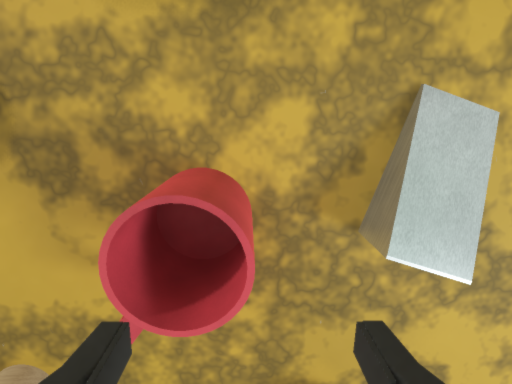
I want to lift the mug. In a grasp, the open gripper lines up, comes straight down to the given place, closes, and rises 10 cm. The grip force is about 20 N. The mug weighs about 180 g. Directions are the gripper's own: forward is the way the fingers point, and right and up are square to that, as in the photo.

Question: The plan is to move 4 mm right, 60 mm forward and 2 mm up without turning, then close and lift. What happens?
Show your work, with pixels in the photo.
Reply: Open fingertips: (183, 250) and (321, 251)
Their height above the table: 62 mm
Way in: clear.
The fingers overlap it by 19 mm from their tips.
Width at the pads: 3 mm
Once gripped, the pads press on it head-on.
Weight: about 180 g
Center of mass: (188, 241), 37 mm horizontally from the middle of where it's gripped
The pads can hold that.
Answer: It's held firmly, and lifts cleanly.

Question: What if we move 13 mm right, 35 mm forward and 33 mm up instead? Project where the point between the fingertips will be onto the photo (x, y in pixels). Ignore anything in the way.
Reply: (277, 208)

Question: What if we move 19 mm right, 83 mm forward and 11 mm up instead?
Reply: (278, 220)

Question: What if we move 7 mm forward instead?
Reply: (244, 322)

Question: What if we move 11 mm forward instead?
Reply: (244, 315)

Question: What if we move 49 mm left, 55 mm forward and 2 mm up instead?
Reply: (147, 255)

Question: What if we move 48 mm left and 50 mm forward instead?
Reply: (145, 264)
